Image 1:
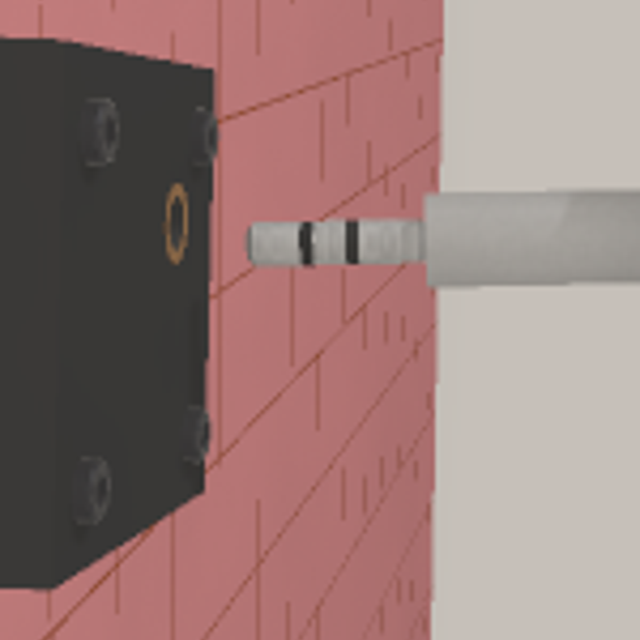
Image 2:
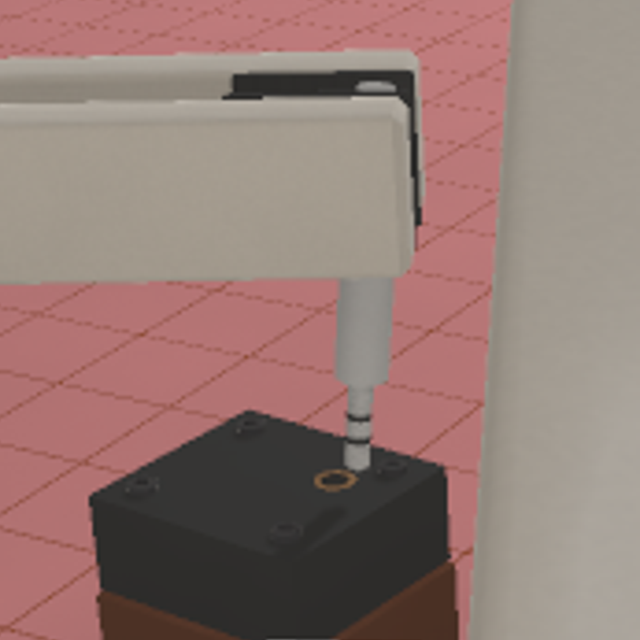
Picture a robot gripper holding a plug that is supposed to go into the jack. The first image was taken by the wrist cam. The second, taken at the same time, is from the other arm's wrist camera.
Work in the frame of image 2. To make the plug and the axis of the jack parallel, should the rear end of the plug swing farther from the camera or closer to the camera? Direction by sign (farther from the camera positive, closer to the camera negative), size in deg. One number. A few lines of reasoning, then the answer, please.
If it were straight, the plug would be seen about 64° from end-on
It's seen about 64° from end-on
Its rear end leans 64 - 64 = 0°
So: 0
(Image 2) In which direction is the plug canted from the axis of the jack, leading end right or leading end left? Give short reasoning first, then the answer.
Leading end at (356, 467)
50 mm back along its center line: (374, 122)
If it were straight, that would be at (333, 121)
The difference has a component of 41.4 px right
At about 7.71 px/mm, that's 41.4 / 7.71 = 5.4 mm
Its rear end leans asin(5.4 / 50) = 6° that way, so its leading end points left
So: Left
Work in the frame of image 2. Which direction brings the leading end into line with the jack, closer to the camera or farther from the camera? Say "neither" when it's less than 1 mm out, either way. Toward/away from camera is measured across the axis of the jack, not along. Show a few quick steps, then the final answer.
Image 2: leading end at (356, 467), jack at (335, 480)
Image 1: leading end at (248, 244), jack at (176, 223)
Let g be the gap along the axis, d the offset away from image 2's camera, and s the offset to the right in image 2
s ≈ 3.2 mm
In image 2 it looks 1.6 mm out along the axis: 0.9 g + 0.44 d = 1.6
In image 1 it looks 1.4 mm across the axis (down is positive): -0.73 d - 0.68 s = 1.4
Solving: g = 4.2 mm, d = -4.9 mm
So: Farther
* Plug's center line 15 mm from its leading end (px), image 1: (439, 240)
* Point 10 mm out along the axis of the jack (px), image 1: (307, 229)
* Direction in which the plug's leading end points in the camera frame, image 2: [-0.08, 0.88, 0.46]
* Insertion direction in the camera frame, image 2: [0.03, 0.89, 0.46]
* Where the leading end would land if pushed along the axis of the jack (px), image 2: (358, 494)
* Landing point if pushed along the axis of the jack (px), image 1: (194, 242)
